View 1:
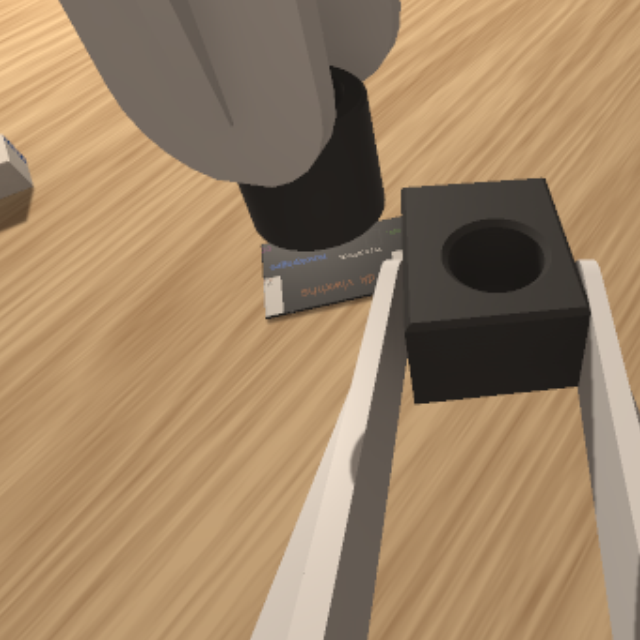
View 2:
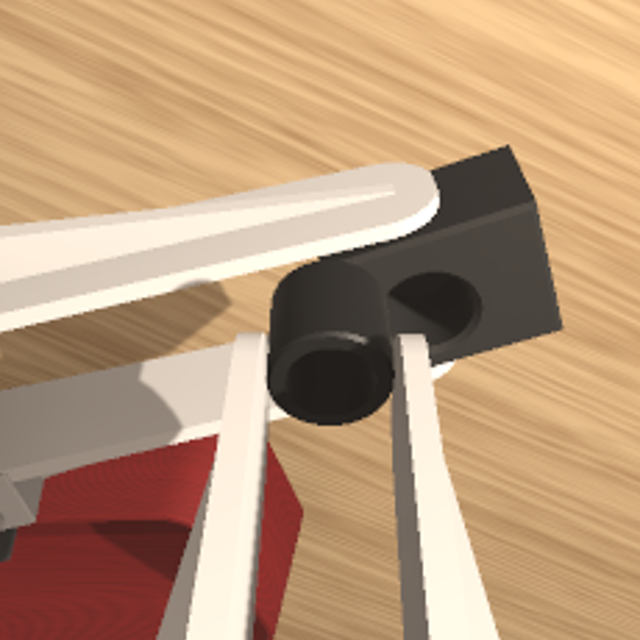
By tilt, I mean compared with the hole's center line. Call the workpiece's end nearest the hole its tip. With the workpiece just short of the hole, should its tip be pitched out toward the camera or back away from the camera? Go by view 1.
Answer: Out toward the camera
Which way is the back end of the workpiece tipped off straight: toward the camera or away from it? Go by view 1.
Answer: The back end is tipped toward the camera.
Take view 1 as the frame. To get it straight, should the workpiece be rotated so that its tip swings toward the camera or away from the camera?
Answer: Toward the camera
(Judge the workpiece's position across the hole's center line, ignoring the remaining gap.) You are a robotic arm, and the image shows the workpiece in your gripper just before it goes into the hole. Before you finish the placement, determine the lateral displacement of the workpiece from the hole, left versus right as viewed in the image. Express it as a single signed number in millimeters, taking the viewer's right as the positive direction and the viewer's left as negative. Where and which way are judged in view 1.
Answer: -28 mm
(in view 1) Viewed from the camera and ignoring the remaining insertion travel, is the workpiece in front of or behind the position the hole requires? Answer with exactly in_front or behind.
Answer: in_front
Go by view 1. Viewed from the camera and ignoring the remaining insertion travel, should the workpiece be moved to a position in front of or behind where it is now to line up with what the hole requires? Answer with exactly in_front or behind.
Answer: behind
